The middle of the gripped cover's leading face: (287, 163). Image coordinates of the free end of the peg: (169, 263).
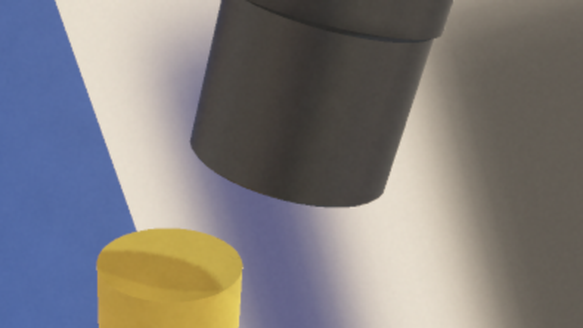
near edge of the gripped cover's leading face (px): (291, 203)
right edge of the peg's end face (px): (242, 266)
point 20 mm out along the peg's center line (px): (172, 92)
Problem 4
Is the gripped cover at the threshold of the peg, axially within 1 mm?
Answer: no
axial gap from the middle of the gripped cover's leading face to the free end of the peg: 12.0 mm
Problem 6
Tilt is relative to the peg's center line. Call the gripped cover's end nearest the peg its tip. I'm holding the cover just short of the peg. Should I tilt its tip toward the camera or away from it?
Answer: Away from the camera.
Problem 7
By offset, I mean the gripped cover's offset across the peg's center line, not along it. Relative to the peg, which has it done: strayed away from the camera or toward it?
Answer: away
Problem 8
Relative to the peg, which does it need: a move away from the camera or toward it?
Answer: toward
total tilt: 11 deg
